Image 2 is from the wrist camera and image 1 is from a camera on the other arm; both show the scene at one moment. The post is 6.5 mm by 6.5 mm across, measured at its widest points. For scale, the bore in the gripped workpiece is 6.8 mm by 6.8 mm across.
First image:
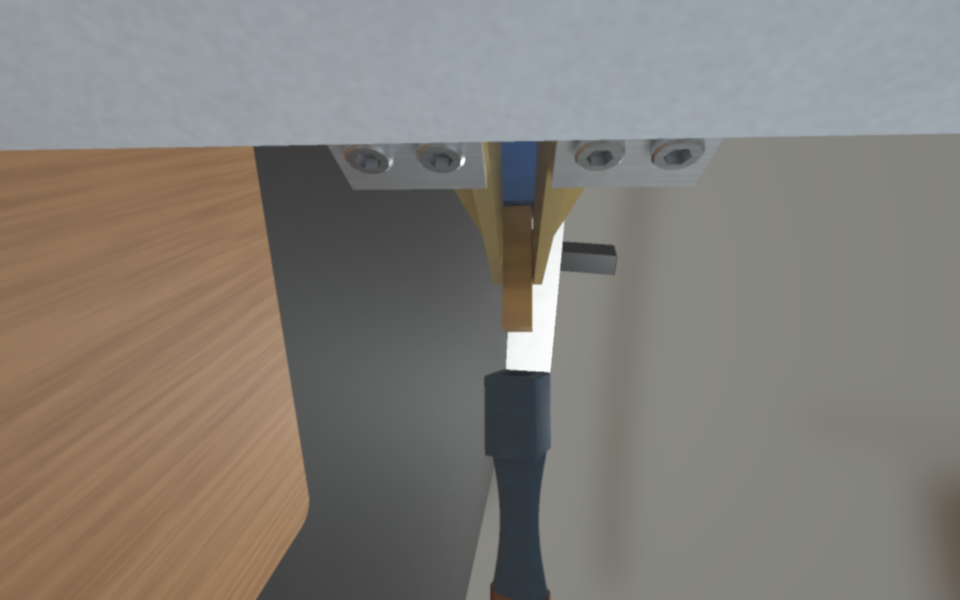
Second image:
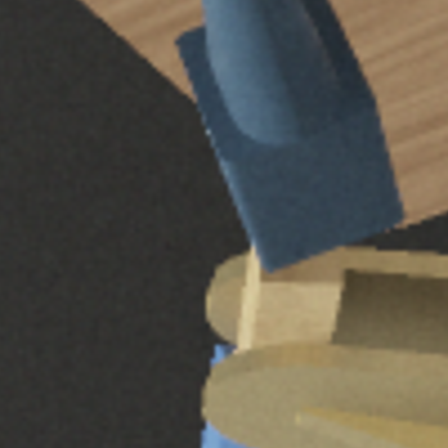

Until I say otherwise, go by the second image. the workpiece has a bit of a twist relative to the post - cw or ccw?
ccw
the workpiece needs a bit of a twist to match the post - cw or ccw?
cw
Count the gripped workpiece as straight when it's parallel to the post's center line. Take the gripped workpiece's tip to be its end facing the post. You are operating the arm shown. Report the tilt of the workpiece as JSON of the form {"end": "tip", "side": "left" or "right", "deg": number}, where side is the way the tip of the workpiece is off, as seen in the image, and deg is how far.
{"end": "tip", "side": "right", "deg": 13.6}
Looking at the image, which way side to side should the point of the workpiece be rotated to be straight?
Left
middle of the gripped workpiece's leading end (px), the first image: (517, 373)
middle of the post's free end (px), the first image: (518, 329)
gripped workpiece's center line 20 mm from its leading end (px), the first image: (518, 464)
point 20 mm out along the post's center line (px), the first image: (517, 421)
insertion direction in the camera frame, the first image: [0.02, -0.97, 0.24]
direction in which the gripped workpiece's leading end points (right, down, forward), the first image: [-0.01, -1.00, 0.00]
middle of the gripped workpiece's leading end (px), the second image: (309, 186)
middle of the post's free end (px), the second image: (299, 246)
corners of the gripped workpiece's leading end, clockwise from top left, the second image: (215, 152), (352, 100), (409, 223), (264, 277)
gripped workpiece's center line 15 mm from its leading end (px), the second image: (277, 85)
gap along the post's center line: 10 mm
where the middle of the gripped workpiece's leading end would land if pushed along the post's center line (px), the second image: (299, 246)
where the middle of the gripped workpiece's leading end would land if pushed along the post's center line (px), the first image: (518, 329)
